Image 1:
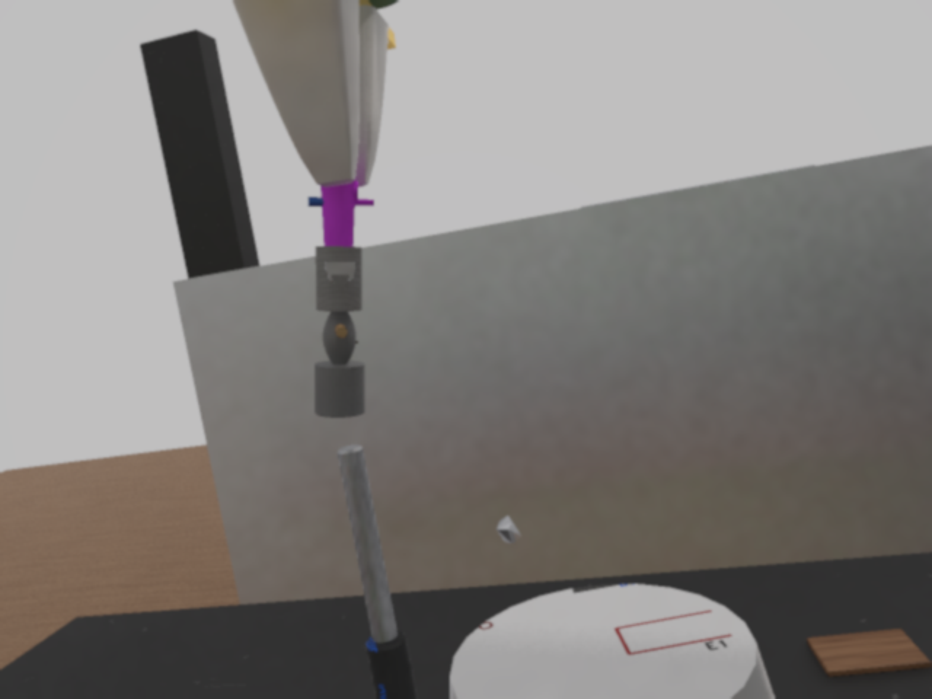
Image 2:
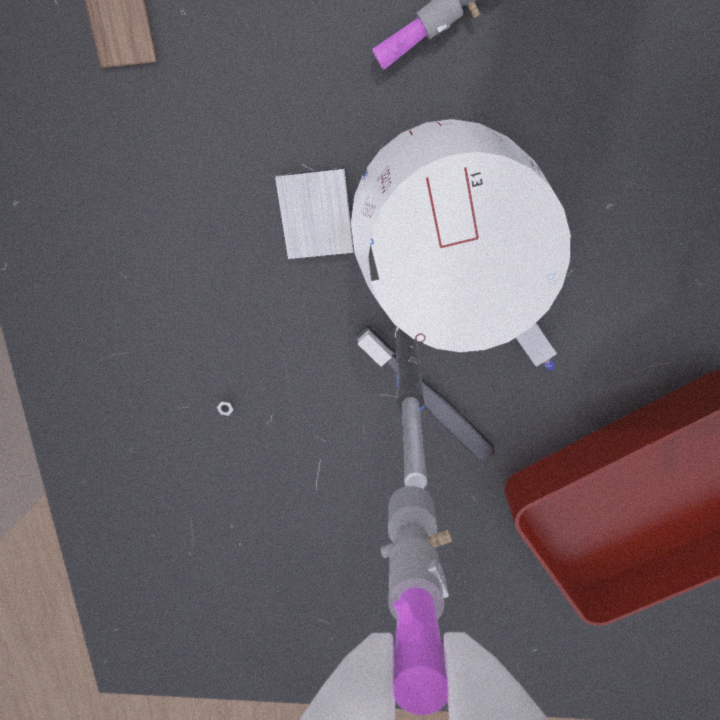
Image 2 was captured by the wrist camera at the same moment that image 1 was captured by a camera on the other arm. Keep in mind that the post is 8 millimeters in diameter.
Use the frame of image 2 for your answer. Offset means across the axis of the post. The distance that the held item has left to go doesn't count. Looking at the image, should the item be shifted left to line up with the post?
No
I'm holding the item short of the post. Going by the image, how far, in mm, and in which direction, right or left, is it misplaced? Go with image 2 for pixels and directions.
2.0 mm, left
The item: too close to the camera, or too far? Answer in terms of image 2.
Too far
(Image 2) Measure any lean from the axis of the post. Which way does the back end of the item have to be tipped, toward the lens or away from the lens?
Away from the lens
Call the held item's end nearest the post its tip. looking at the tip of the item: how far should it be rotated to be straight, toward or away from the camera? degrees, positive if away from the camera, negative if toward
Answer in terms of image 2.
-10°
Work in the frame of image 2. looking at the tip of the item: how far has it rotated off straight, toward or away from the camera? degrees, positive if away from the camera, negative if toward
+10°
